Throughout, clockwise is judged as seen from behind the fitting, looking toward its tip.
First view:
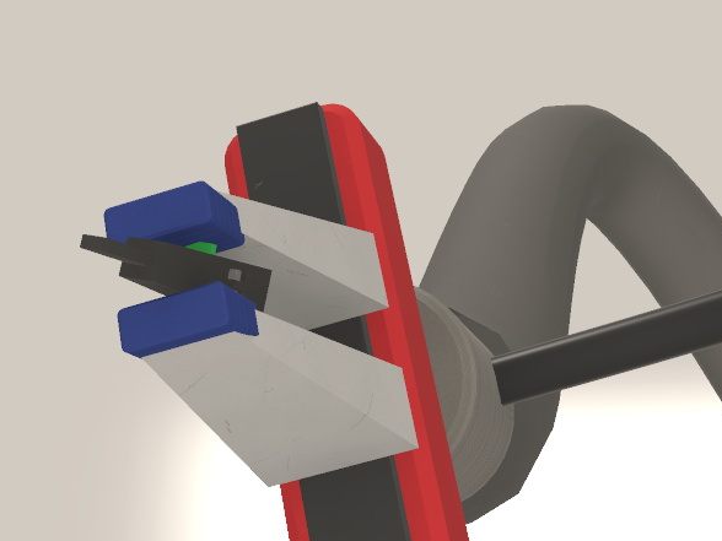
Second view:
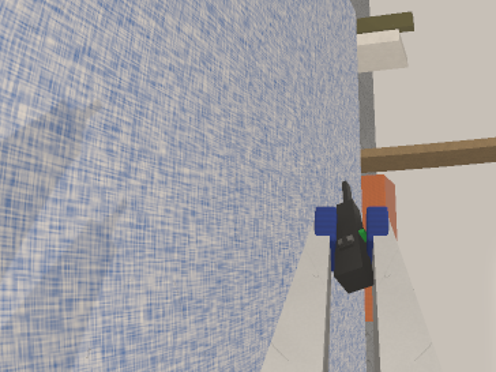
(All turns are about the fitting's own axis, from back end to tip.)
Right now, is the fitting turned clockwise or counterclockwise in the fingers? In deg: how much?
counterclockwise, 25 degrees
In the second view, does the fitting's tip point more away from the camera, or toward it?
away
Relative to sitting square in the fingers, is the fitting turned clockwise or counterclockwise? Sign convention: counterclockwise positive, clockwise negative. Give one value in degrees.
25
